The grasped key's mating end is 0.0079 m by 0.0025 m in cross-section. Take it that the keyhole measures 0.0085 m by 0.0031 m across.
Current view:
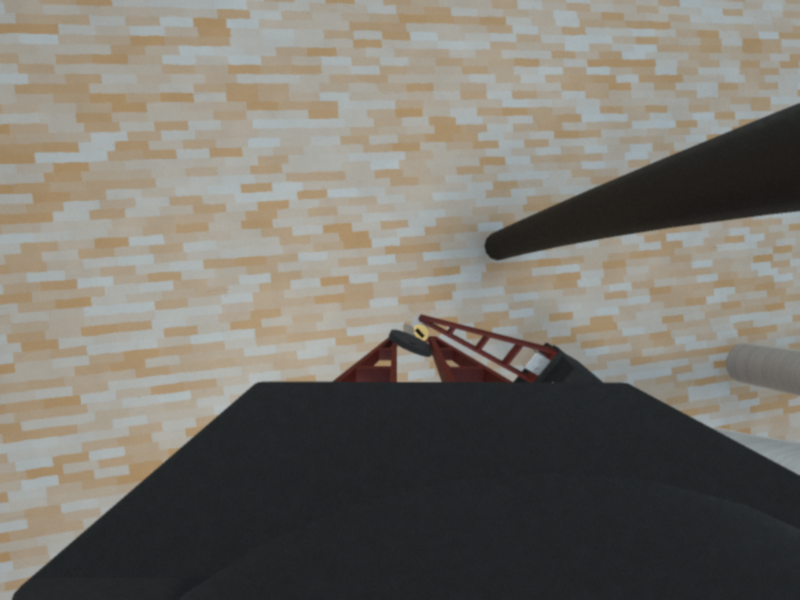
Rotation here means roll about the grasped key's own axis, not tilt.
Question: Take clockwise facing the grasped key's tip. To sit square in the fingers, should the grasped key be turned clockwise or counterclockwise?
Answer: Clockwise
